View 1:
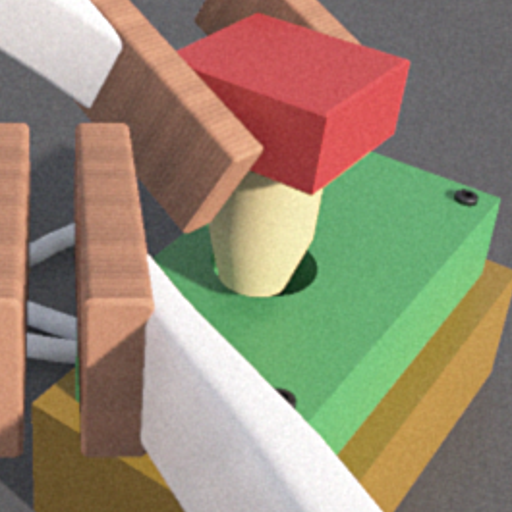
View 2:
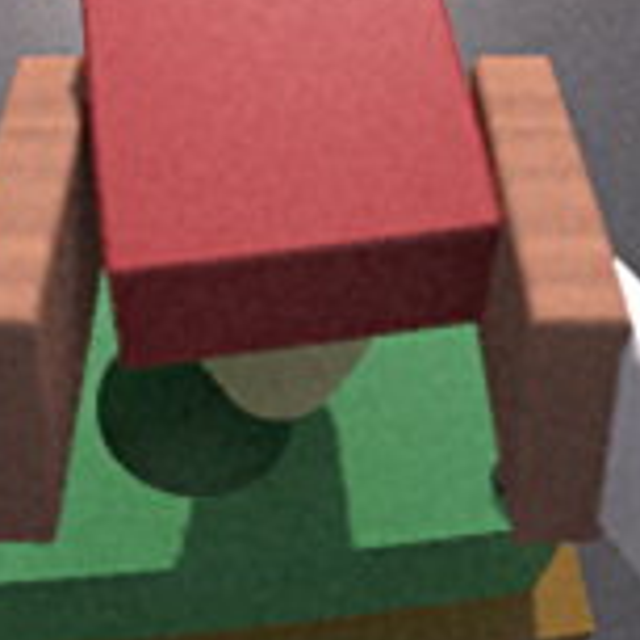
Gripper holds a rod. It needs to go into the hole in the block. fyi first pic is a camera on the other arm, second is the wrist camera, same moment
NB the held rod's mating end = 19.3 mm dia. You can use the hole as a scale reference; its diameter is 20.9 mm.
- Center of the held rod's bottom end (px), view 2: [280, 365]
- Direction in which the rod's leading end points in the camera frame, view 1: [-0.05, 0.89, 0.45]
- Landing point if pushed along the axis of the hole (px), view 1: [250, 289]
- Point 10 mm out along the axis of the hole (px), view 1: [268, 221]

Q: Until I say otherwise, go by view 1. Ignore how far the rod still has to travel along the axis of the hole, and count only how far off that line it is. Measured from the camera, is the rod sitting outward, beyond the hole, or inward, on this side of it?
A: Inward

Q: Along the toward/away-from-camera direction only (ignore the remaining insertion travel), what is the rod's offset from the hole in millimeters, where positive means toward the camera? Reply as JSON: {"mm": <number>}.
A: {"mm": 9.0}
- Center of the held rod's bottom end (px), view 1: [251, 276]

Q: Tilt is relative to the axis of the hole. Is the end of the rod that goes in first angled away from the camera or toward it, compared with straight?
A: toward

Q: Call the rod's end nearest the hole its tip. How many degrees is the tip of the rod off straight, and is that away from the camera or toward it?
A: 4°, toward the camera
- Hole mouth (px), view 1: [263, 262]
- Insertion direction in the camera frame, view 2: [-0.08, 0.64, 0.76]
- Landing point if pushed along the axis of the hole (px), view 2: [278, 379]
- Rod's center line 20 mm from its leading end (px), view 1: [266, 186]
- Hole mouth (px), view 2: [196, 406]
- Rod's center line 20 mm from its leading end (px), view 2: [280, 262]

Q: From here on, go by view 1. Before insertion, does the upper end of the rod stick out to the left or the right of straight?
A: right

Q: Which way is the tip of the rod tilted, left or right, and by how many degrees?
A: Left, 2 degrees
